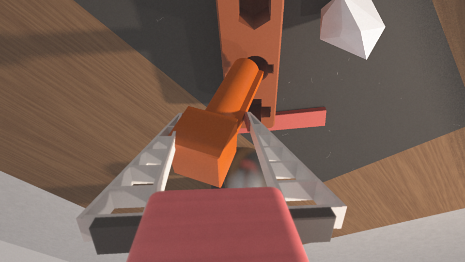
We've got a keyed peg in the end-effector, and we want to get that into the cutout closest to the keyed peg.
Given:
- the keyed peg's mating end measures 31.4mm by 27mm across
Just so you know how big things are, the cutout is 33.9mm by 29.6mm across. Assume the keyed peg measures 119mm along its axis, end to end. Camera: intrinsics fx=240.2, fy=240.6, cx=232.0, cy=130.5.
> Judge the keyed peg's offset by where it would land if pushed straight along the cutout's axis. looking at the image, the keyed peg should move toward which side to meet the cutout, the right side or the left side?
the right side
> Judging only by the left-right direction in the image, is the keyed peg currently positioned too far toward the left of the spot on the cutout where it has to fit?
Yes
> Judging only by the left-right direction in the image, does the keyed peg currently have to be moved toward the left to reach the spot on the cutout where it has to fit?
No
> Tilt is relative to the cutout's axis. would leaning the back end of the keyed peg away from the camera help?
no
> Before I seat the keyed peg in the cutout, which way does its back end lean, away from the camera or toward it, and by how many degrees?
Away from the camera, by 5 degrees.
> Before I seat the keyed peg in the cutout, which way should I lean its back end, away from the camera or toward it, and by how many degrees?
Toward the camera, by 5 degrees.
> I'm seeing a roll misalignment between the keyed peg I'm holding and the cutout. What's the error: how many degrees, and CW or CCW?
5° CW
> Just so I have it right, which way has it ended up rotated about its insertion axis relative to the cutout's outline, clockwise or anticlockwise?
Clockwise
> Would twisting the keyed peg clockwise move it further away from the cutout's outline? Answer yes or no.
Yes
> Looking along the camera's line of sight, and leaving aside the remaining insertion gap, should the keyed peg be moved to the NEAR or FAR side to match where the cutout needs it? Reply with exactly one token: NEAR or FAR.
FAR
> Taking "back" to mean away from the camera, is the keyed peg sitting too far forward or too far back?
too far forward
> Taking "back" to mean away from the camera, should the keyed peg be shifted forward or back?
back
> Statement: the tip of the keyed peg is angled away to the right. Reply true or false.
true
